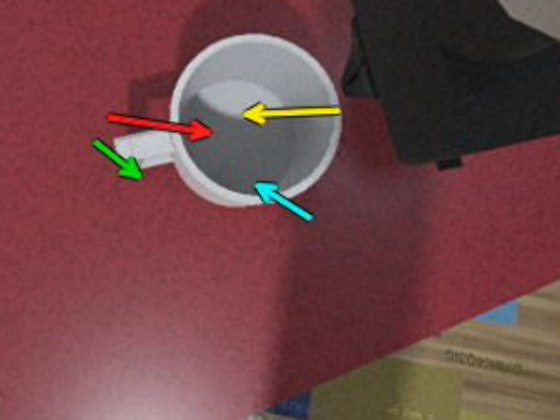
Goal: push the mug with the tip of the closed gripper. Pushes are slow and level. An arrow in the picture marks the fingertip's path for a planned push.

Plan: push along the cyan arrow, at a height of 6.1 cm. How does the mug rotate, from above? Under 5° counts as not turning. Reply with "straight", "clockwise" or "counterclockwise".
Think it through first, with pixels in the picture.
The push goes from (309, 217) to (258, 185).
In the picture, it goes mostly left.
The center of mass is at (231, 133). Projected to the push's height, it's at (235, 129).
The push's line passes below the center of mass.
Pushing left, below the center of mass, turns it clockwise.
Answer: clockwise
